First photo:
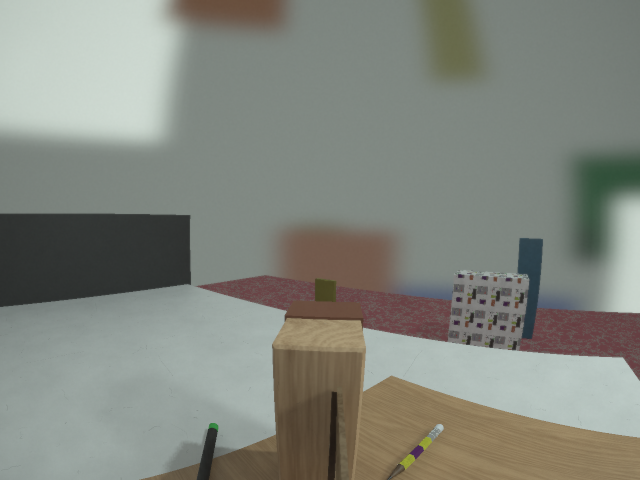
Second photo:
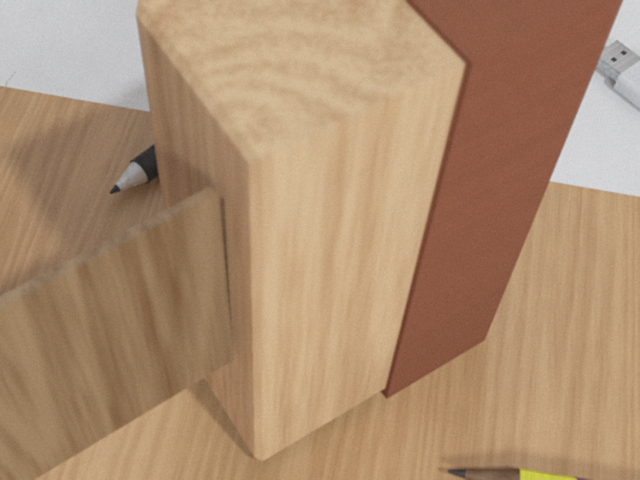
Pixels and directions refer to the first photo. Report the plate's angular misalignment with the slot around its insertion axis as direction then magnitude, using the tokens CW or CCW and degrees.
CCW 2

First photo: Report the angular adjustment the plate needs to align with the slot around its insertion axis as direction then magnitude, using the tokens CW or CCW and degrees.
CW 2

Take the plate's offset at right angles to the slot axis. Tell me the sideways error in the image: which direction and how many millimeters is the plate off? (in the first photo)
Right, 2.6 mm

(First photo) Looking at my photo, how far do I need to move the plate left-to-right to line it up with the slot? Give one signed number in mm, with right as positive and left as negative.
-2.6 mm

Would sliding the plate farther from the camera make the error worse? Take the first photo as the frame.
No

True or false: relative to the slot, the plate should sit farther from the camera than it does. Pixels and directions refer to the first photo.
True

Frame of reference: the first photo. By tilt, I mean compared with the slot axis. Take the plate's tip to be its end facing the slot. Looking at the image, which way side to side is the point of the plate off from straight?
Left
